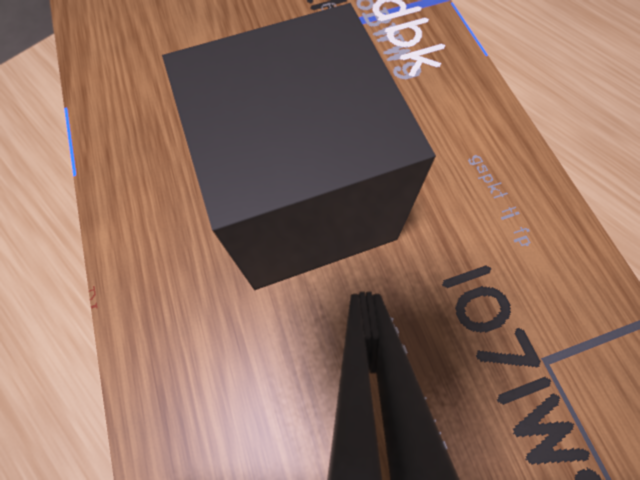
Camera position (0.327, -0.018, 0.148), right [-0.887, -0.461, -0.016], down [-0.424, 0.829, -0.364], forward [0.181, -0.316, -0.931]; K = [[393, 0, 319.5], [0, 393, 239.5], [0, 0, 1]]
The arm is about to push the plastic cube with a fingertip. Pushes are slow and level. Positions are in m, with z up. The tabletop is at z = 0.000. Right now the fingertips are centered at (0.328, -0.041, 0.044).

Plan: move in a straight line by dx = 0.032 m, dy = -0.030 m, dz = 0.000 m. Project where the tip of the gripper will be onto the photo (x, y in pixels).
(310, 172)

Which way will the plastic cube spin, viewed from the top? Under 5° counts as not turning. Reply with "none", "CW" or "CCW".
none
